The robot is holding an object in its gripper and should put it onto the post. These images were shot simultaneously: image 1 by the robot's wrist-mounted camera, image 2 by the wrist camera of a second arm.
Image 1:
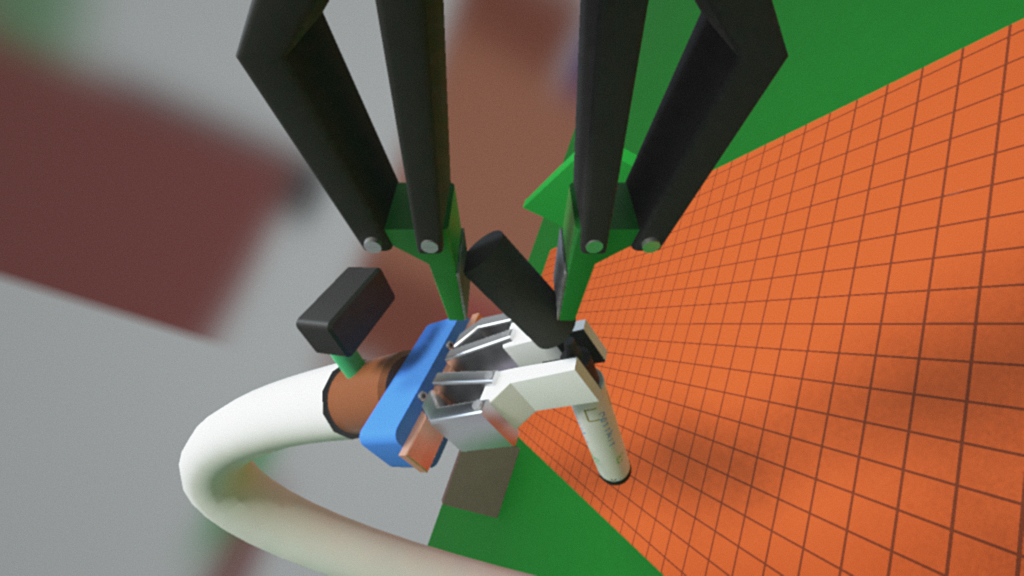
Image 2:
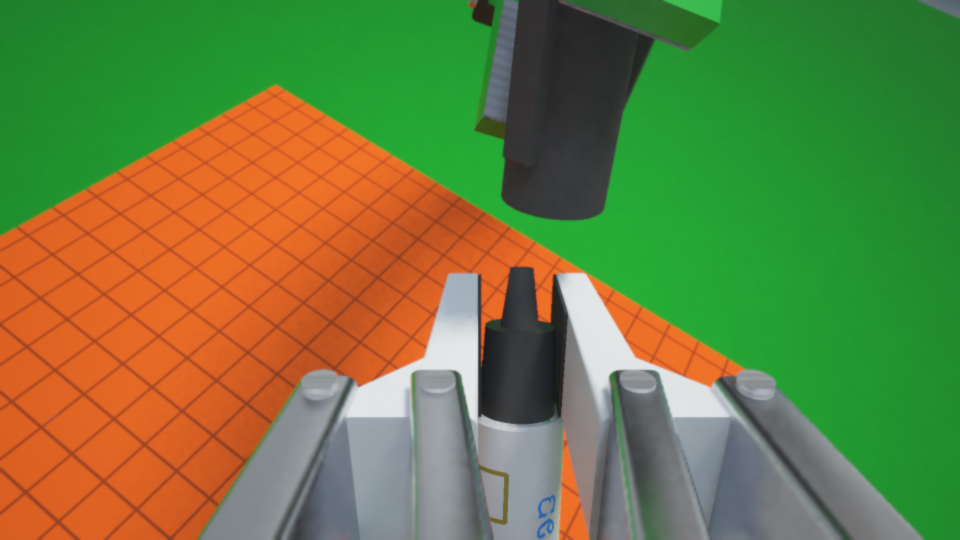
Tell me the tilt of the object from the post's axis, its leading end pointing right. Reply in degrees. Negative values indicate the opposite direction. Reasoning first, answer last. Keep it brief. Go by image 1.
Leading end at (555, 329)
30 mm back along its center line: (506, 278)
If it were straight, that would be at (532, 269)
The difference has a component of 27.9 px left
At about 2.9 px/mm, that's 27.9 / 2.9 = 9.6 mm
Its rear end leans asin(9.6 / 30) = 19° that way, so its leading end points right
Answer: 19
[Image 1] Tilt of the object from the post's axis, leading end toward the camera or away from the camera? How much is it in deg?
Toward, 6 degrees
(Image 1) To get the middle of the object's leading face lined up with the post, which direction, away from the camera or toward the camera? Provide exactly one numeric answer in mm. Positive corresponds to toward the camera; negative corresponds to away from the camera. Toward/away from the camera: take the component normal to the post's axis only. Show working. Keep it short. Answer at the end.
Image 1: leading end at (555, 329), post at (568, 340)
Image 2: leading end at (552, 201), post at (521, 267)
Let g be the gap along the axis, d the offset away from image 1's camera, and s the offset to the right in image 1
s ≈ -3.5 mm
In image 1 it looks 5.8 mm out along the axis: 0.69 g + 0.72 d + 0.01 s = 5.8
In image 2 it looks 12.3 mm out along the axis: 0.99 g - 0.06 d + 0.1 s = 12.3
Solving: g = 12.5 mm, d = -3.9 mm
Answer: -3.9
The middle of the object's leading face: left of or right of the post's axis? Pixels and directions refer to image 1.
Left
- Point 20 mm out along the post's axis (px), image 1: (556, 306)
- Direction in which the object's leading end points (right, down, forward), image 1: [0.62, 0.64, 0.45]
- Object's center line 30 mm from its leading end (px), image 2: (578, 25)
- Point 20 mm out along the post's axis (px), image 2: (526, 160)
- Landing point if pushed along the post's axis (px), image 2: (549, 269)
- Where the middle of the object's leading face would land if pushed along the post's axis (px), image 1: (563, 350)
